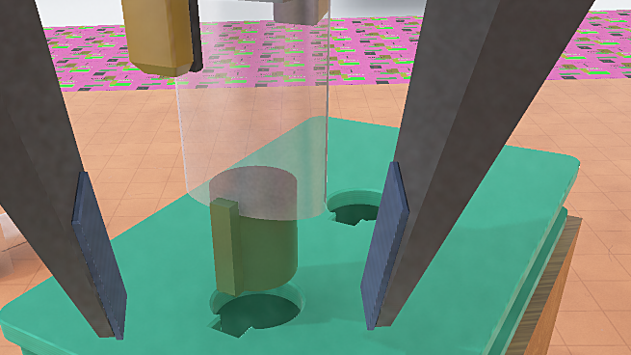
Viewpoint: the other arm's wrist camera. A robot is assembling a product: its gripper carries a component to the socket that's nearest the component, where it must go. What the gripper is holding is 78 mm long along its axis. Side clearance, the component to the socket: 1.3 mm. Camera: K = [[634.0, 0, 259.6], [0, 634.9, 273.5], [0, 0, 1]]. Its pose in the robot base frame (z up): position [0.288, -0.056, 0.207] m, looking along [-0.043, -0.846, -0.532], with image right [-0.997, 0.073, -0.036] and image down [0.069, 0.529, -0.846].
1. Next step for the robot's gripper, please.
It's lined up and straight, so push it straight in.
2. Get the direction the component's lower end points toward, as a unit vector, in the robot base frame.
[0.00, 0.00, -1.00]
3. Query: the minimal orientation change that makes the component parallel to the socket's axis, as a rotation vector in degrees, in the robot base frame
[0, 0, 0]
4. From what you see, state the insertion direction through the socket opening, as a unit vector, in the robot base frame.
[0.00, 0.00, -1.00]
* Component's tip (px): (256, 269)
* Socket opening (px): (257, 299)
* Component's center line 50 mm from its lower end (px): (246, 43)
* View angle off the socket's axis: 56 degrees
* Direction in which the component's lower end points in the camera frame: [0.03, 0.85, 0.53]
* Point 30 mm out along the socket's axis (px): (252, 182)
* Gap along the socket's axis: 8.1 mm
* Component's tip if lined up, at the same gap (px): (256, 270)
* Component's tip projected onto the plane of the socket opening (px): (258, 299)
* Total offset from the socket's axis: 0.4 mm
